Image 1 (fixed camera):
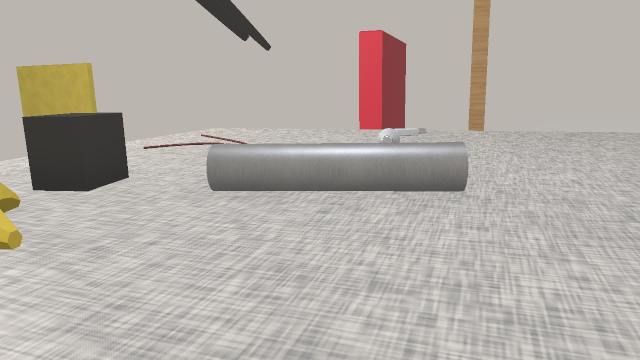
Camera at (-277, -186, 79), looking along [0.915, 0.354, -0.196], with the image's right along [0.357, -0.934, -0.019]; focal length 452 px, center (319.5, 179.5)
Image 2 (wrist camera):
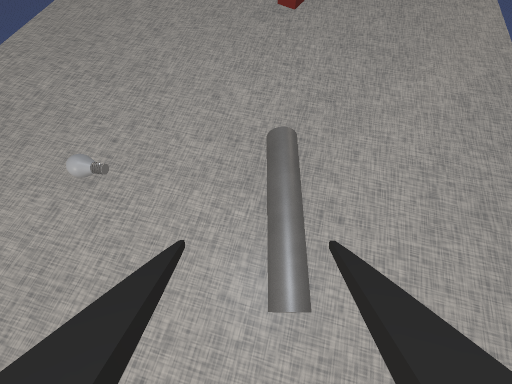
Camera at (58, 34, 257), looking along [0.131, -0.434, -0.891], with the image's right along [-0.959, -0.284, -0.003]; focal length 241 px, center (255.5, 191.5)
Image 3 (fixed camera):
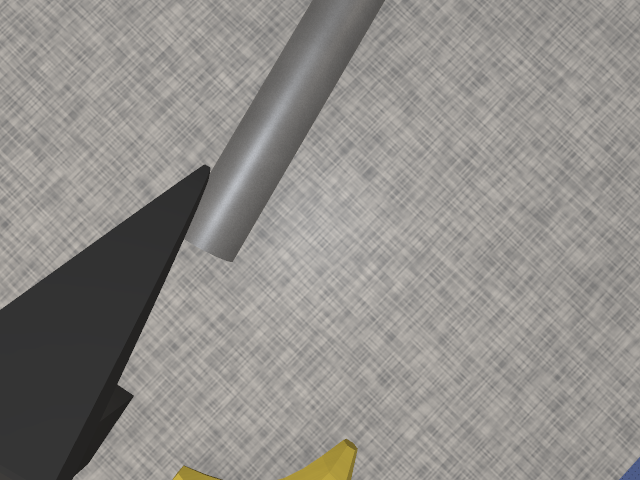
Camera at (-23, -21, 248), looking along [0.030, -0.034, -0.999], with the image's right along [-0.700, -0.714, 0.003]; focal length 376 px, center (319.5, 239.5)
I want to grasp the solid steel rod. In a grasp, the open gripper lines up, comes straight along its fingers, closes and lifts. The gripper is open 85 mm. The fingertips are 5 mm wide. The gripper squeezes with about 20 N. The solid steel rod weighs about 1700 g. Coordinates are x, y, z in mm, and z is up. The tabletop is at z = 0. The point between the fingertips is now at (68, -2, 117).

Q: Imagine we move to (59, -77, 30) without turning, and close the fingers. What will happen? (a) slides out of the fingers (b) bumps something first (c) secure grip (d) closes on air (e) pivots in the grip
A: a

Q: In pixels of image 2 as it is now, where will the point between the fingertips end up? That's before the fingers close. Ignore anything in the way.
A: (285, 199)

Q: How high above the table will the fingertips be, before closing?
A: 30 mm
